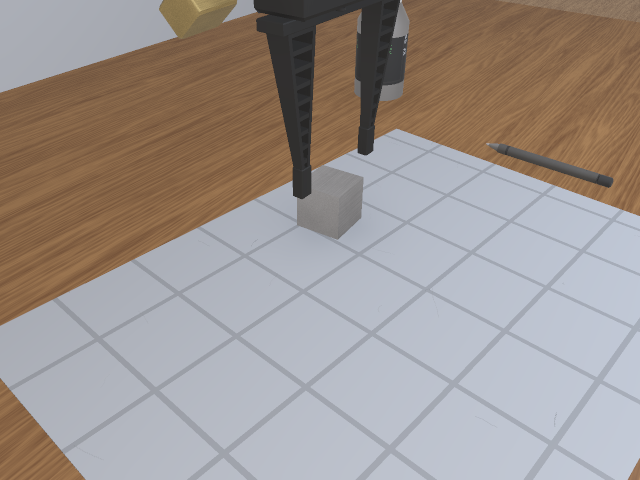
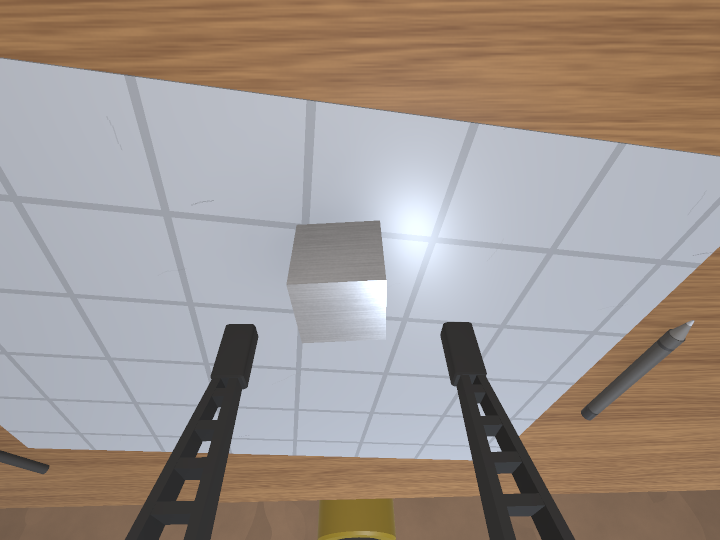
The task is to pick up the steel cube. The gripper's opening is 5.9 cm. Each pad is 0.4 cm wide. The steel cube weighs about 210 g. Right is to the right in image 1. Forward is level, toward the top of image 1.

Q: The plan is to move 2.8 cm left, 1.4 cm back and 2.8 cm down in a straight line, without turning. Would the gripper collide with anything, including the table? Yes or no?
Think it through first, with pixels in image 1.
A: Path of the gripper's tip: (335, 172) to (290, 223)
Height above the table: 3.5 cm to 0.7 cm
After 2.8 cm, a finger hits the steel cube at (337, 169).
Answer: Yes
